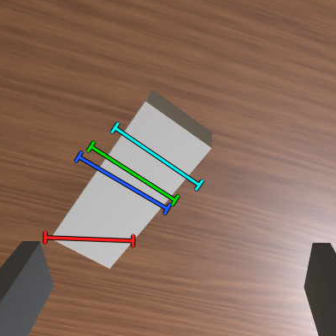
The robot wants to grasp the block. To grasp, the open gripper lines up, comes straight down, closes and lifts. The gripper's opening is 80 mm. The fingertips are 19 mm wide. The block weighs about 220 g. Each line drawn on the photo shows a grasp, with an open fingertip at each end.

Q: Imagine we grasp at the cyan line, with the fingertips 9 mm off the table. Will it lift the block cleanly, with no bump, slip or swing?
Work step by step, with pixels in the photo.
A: Open fingertips: (115, 127) and (199, 185)
Way in: clear.
The fingers overlap it by 21 mm from their tips.
Width at the pads: 55 mm
Once gripped, the pads press on it head-on.
Weight: about 220 g
Center of mass: (129, 186), 34 mm horizontally from the middle of where it's gripped
The pads can hold that.
Answer: Yes.
